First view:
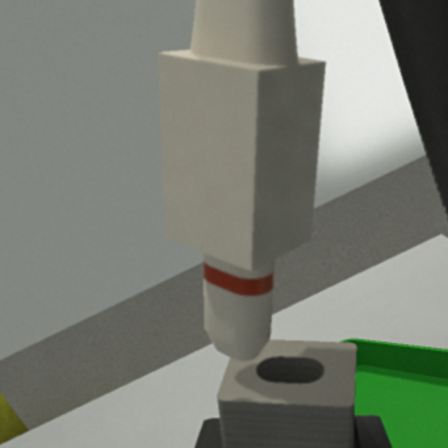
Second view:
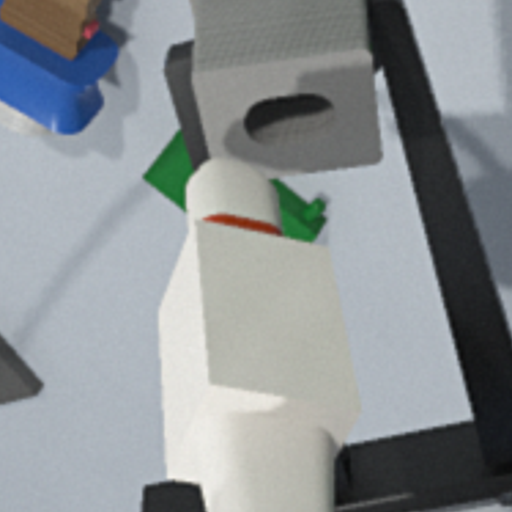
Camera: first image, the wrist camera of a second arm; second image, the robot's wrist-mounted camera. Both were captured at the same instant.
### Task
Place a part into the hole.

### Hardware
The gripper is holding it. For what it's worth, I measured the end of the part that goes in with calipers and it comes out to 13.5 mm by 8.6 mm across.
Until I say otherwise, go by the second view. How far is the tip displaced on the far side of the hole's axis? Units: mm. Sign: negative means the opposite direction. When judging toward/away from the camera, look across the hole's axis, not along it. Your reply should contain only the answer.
+4.8
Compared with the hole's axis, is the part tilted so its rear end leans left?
No
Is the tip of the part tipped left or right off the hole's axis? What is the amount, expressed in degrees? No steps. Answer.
5° left
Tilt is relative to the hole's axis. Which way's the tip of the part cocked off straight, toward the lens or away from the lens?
Away
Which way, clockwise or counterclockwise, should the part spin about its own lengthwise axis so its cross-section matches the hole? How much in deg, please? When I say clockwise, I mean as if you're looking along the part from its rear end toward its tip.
29° counterclockwise
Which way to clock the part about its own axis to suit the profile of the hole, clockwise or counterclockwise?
Counterclockwise
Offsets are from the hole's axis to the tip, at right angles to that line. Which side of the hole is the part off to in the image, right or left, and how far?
Left, 9.0 mm
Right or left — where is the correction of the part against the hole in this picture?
Right
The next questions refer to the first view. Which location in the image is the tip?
(236,349)
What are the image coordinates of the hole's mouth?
(290,369)
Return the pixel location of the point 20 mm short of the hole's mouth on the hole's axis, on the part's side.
(286,281)
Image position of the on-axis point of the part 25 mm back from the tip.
(239,226)
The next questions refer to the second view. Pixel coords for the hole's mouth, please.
(290,120)
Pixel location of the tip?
(229,176)
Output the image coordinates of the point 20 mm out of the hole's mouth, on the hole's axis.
(293,210)
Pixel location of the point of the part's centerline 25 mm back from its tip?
(243,291)
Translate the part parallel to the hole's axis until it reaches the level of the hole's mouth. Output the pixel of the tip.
(230,147)
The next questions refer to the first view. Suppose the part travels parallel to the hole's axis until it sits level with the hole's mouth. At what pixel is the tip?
(239,377)
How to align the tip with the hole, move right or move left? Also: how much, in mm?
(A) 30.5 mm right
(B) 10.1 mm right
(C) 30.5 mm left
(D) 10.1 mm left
B
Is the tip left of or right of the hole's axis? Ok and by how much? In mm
10.1 mm left
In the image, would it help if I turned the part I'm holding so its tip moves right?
Yes
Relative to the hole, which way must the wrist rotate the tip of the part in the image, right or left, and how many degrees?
Right, 6 degrees
